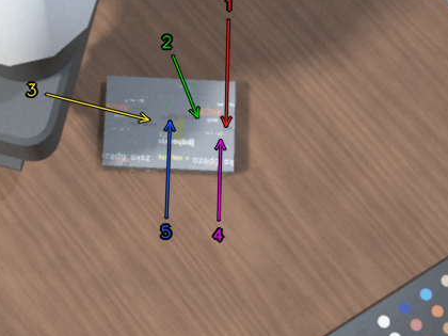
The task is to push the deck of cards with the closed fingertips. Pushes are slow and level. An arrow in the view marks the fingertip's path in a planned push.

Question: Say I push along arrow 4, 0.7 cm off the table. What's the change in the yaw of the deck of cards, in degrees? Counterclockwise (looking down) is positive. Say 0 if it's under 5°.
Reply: 27
